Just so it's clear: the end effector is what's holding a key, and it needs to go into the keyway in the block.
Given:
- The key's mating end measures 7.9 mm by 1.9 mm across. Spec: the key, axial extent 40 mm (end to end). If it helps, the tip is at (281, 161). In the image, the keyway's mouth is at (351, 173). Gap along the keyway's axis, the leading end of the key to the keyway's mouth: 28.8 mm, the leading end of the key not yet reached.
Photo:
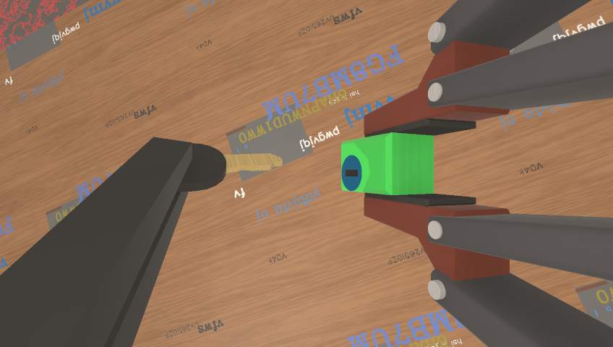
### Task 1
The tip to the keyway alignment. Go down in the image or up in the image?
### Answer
Down

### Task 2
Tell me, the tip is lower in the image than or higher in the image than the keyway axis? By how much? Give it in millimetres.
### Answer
3.9 mm higher

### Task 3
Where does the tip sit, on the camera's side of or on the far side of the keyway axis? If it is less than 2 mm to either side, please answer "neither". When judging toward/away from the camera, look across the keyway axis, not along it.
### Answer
neither

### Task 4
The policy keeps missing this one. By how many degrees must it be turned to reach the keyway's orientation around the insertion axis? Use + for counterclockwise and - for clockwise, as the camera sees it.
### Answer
35.8°

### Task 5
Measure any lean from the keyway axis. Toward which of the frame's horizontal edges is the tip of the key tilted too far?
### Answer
Toward the top edge

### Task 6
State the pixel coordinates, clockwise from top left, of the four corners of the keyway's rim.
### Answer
(345, 169), (357, 169), (357, 176), (345, 176)

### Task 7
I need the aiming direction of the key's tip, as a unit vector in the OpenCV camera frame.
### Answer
[0.91, -0.05, 0.41]

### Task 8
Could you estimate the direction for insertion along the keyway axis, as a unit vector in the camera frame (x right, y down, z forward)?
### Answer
[0.91, 0.00, 0.43]

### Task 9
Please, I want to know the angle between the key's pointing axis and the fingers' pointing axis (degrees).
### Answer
71.3

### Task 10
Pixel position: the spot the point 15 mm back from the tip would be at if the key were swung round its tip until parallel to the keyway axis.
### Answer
(237, 160)

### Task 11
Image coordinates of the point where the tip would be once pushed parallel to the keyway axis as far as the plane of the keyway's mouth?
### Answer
(352, 162)
